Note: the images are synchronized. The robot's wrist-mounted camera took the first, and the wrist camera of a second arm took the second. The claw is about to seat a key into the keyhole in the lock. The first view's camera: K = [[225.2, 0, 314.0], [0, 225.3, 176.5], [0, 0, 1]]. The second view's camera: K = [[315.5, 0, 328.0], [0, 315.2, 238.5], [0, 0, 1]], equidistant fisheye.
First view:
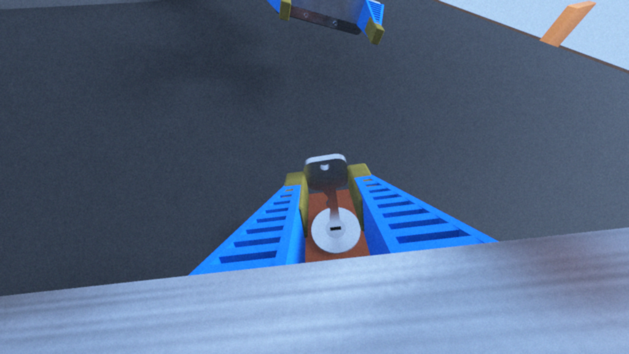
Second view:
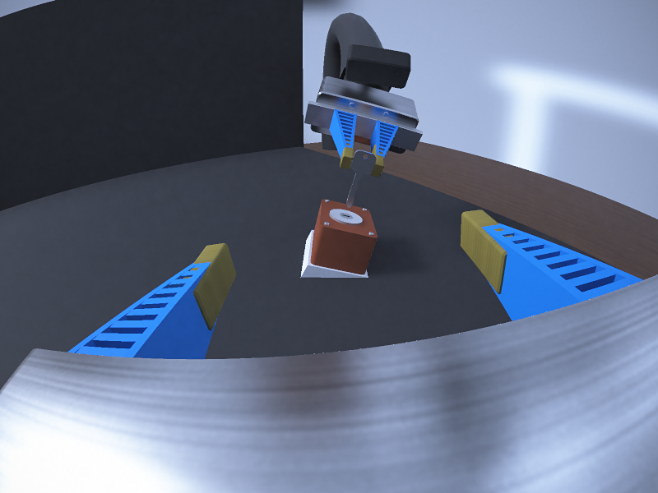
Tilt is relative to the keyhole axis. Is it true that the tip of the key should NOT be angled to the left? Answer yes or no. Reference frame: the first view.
no
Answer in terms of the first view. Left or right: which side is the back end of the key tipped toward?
Left
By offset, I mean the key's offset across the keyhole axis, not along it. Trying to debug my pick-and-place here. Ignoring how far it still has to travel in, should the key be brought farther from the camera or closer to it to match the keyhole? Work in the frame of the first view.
Farther
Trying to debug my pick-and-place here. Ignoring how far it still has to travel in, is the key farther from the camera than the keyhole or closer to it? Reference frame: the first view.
Closer
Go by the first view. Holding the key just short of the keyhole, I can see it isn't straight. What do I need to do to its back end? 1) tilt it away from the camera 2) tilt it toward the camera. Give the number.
2
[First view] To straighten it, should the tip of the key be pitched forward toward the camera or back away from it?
The tip should be pitched back away from the camera.
